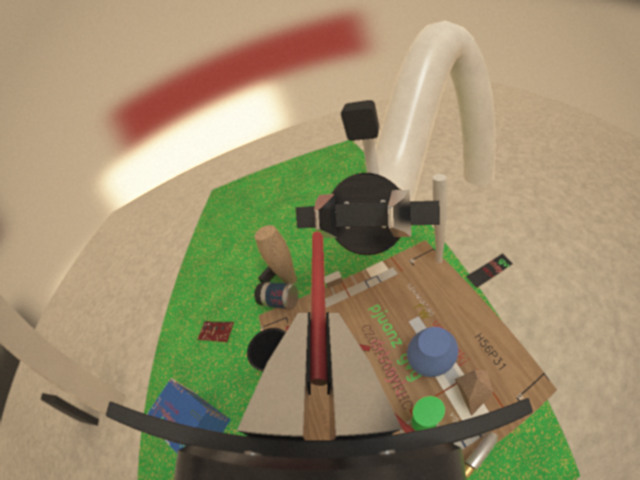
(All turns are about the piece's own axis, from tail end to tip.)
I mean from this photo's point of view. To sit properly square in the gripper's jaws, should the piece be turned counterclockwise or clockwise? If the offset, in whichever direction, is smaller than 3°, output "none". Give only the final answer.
clockwise

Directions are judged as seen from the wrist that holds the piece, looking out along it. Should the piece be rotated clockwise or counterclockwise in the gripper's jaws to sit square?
clockwise
